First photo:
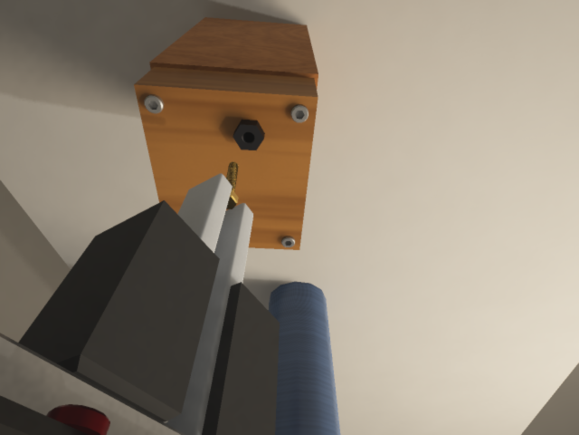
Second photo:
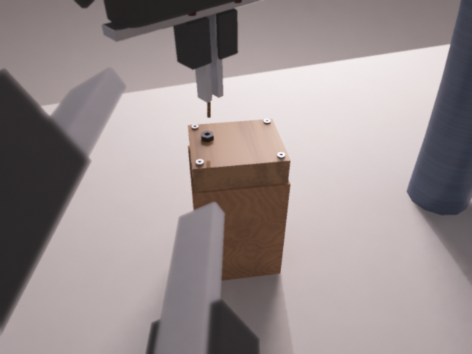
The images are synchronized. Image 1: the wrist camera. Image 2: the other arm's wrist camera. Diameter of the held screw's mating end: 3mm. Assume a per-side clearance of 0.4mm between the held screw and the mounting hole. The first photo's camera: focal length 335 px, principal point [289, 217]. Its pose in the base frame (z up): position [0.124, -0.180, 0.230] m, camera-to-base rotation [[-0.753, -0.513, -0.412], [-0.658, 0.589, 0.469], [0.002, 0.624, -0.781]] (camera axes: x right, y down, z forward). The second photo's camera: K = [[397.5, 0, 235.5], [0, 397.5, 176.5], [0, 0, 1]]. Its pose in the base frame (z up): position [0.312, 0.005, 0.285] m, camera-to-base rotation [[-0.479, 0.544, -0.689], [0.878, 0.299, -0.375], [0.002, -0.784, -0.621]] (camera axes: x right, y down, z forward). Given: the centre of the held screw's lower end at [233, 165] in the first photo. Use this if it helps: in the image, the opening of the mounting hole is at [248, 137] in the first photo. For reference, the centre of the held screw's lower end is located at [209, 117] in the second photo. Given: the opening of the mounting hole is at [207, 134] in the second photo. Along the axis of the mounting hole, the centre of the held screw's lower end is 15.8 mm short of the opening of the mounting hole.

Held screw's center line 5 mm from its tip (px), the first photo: [232, 175]
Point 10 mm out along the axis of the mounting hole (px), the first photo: [245, 152]
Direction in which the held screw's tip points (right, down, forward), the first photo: [-0.03, -0.66, 0.75]
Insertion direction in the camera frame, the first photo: [0.00, -0.62, 0.78]
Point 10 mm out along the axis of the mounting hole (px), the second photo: [206, 122]
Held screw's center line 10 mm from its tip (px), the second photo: [209, 104]
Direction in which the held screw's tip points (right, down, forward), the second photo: [-0.04, 0.80, 0.59]
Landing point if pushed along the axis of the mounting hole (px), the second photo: [209, 135]
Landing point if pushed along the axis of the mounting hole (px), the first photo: [239, 142]
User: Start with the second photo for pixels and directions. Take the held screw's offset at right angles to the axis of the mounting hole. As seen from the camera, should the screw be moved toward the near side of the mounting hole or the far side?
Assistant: far
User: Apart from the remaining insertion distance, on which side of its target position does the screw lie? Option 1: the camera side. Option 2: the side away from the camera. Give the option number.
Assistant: 1
